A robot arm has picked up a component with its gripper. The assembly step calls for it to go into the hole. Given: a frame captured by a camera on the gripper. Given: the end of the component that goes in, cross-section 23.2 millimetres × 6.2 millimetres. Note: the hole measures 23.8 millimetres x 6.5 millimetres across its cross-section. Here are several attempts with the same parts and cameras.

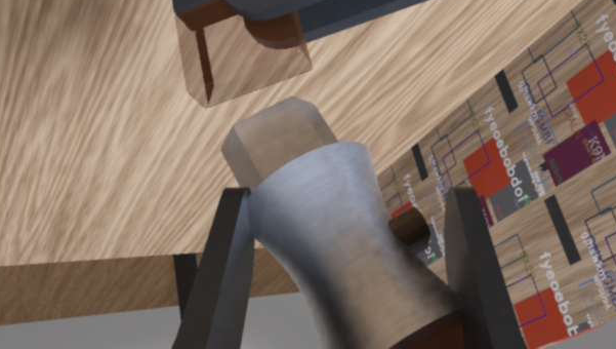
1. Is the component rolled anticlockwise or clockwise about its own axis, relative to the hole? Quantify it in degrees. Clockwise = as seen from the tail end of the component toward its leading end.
Clockwise, 14°
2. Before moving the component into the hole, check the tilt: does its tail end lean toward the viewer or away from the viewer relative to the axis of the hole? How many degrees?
Toward, 5°
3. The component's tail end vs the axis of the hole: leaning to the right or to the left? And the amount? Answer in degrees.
Right, 15°
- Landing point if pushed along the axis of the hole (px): [258, 87]

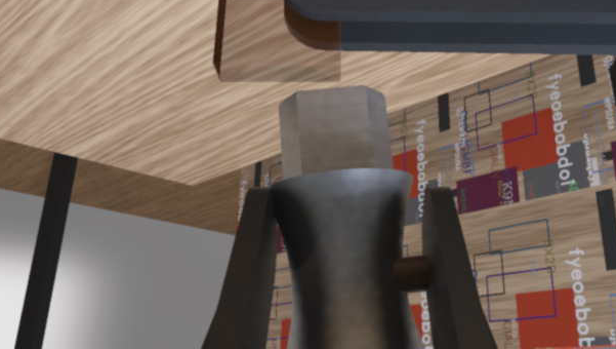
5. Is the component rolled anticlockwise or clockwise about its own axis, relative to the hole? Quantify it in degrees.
0°
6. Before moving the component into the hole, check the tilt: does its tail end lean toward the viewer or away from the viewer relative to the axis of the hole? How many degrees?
Away, 5°
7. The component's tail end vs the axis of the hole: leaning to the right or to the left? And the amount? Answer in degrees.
Right, 6°
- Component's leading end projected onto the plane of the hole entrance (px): [331, 74]

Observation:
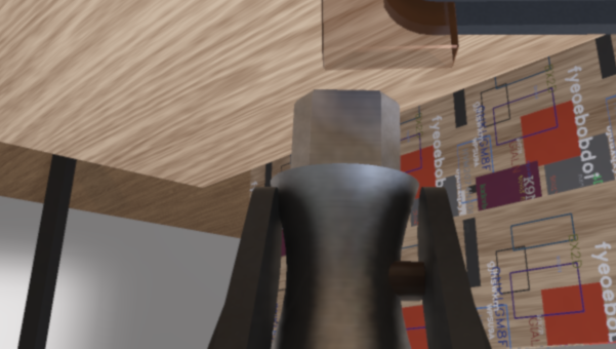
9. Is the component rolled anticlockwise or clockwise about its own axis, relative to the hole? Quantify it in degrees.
0°
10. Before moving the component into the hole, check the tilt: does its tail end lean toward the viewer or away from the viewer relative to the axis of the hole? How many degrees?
0°
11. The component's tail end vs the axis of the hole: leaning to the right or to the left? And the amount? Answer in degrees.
Left, 2°
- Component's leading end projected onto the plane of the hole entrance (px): [346, 87]

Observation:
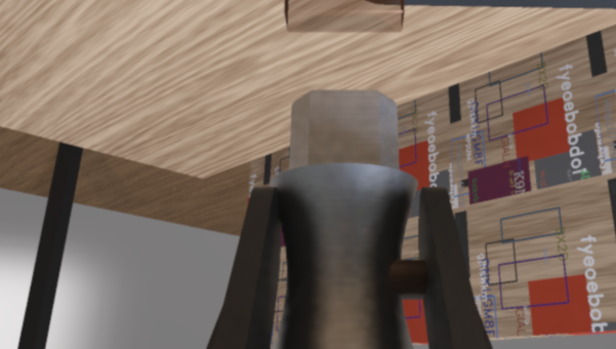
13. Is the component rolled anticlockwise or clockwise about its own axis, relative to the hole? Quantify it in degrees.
0°
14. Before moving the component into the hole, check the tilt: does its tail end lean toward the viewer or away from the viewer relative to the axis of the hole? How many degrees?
0°
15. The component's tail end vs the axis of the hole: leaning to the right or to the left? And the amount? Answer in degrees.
0°
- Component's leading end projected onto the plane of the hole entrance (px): [344, 22]

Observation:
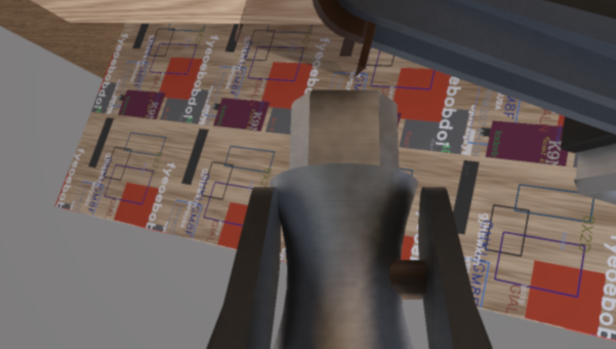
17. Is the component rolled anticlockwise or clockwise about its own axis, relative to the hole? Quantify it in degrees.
Anticlockwise, 17°
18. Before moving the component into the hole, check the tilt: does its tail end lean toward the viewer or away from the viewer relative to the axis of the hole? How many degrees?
Toward, 9°
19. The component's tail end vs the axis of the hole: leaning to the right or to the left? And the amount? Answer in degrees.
Right, 12°
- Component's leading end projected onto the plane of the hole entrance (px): [348, 80]

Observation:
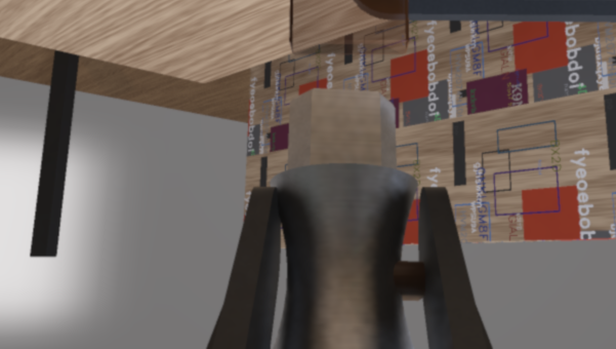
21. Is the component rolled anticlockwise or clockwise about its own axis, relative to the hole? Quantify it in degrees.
Clockwise, 7°
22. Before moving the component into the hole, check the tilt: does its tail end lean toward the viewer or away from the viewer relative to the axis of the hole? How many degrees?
Toward, 10°
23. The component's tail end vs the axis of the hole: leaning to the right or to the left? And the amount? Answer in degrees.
0°
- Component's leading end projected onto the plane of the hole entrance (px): [344, 41]

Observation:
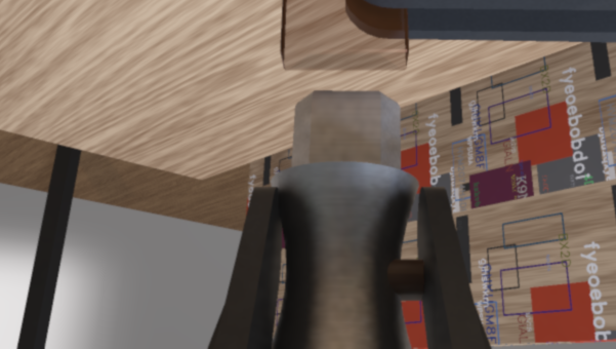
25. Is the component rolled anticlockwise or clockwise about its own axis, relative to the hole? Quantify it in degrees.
Anticlockwise, 2°
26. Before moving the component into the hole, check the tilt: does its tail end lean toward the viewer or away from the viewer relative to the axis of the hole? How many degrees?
Toward, 2°
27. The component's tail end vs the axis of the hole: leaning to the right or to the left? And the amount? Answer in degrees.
Left, 1°
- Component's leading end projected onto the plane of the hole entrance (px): [347, 73]

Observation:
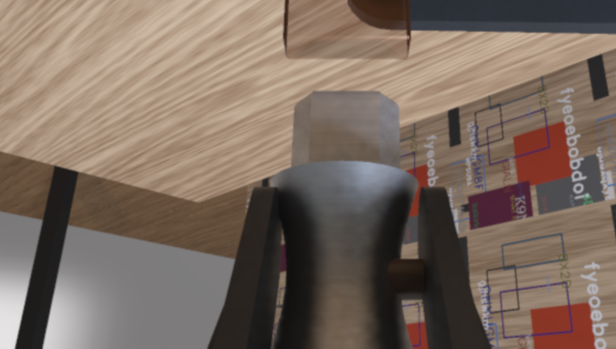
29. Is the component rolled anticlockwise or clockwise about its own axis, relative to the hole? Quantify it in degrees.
Anticlockwise, 2°
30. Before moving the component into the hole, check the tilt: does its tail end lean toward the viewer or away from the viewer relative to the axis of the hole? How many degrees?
0°
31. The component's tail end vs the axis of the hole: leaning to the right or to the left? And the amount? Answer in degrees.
Left, 1°
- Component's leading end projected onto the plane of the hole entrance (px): [346, 64]
